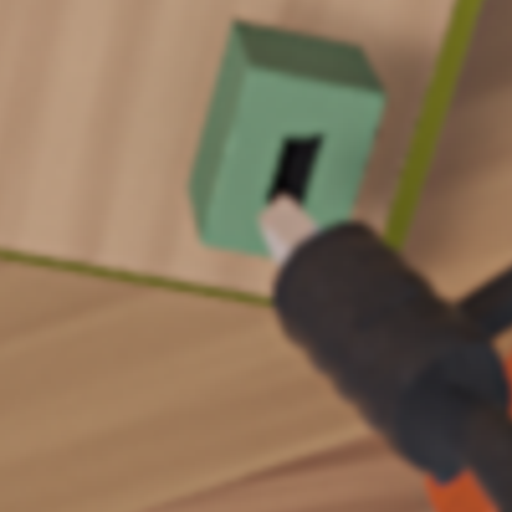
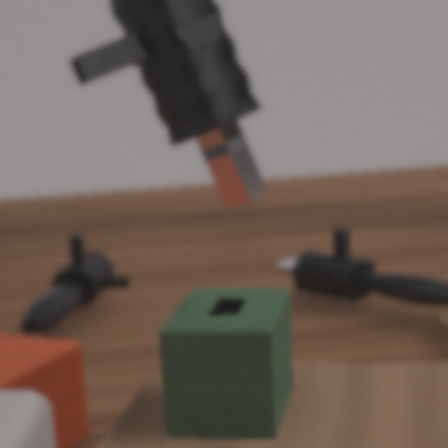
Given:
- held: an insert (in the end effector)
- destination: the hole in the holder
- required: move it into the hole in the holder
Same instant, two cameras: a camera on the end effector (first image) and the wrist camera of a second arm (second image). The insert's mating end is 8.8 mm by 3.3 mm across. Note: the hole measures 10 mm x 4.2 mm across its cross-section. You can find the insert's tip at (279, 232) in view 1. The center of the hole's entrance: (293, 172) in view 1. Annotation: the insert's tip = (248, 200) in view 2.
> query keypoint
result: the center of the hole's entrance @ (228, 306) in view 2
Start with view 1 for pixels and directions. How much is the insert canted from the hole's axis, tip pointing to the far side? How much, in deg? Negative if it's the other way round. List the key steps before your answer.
Tip at (279, 232)
30 mm back along its center line: (444, 398)
If it were straight, that would be at (329, 387)
The difference has a component of 60.4 px to the far side
At about 10.11 px/mm, that's 60.4 / 10.11 = 6.0 mm
Its tail end leans asin(6.0 / 30) = 12° that way, so its tip points to the near side
So: -12
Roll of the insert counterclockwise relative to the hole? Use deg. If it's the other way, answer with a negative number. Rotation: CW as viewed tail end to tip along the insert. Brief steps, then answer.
Across its tip, its midline runs from (267, 240) to (292, 225)
Matched to the hole, that would run from (267, 232) to (292, 233)
So it's rolled about 37° counterclockwise
So: 37
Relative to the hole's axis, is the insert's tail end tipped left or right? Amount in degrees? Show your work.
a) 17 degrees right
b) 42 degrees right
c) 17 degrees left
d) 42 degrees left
Tip at (279, 232)
30 mm back along its center line: (444, 398)
If it were straight, that would be at (329, 387)
The difference has a component of 106.1 px right
At about 11.8 px/mm, that's 106.1 / 11.8 = 9.0 mm
Its tail end leans asin(9.0 / 30) = 17° that way, so its tip points left
So: a
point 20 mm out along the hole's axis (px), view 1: (323, 257)
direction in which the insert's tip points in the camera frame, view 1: [-0.46, -0.42, 0.78]
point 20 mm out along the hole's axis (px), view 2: (220, 165)
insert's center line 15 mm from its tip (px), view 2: (203, 97)
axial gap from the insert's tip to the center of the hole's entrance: 15.1 mm
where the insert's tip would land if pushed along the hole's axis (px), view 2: (253, 305)
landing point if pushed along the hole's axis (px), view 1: (259, 170)
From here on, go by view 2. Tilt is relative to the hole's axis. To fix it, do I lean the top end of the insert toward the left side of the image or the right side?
Right side
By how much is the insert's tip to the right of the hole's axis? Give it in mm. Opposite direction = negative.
3.6
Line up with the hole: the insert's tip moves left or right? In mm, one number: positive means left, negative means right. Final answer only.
3.6
